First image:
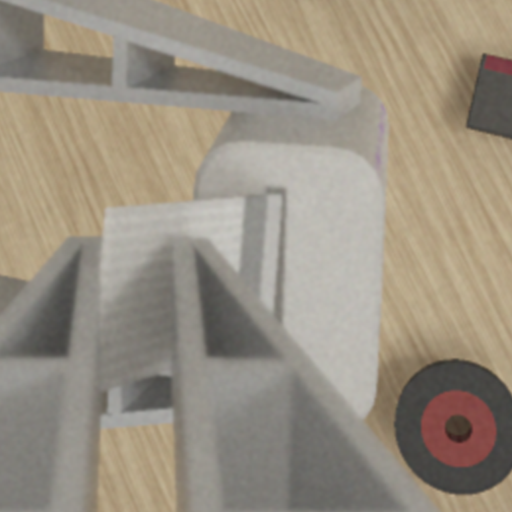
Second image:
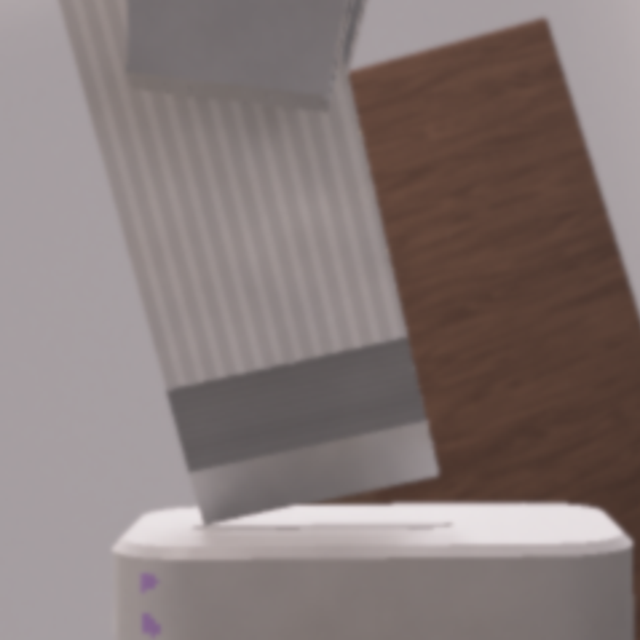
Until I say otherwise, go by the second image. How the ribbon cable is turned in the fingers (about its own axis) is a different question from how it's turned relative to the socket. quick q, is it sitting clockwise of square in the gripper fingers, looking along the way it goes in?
yes

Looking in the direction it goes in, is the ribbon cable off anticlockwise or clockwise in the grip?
clockwise

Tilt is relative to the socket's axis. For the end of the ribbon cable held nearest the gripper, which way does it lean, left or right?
left

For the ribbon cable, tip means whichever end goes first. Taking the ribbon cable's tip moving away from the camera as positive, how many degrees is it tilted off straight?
17.7°

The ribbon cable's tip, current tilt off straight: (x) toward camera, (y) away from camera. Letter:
y
